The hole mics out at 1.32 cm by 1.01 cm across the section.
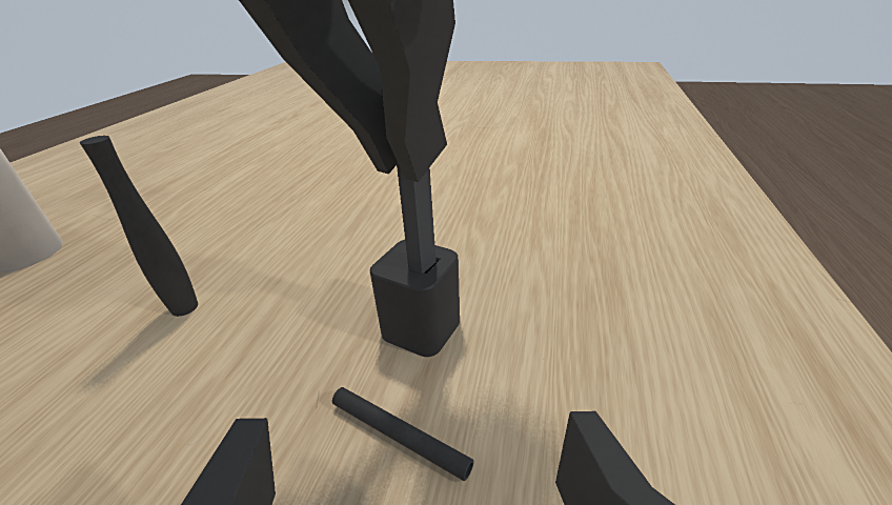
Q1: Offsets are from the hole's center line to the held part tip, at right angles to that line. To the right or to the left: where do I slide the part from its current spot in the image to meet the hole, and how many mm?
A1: To the right, 1 mm
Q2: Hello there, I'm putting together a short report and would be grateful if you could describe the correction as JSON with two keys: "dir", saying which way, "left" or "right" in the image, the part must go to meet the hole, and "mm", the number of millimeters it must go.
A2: {"dir": "right", "mm": 1}
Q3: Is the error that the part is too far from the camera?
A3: No
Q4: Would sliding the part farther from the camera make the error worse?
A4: No
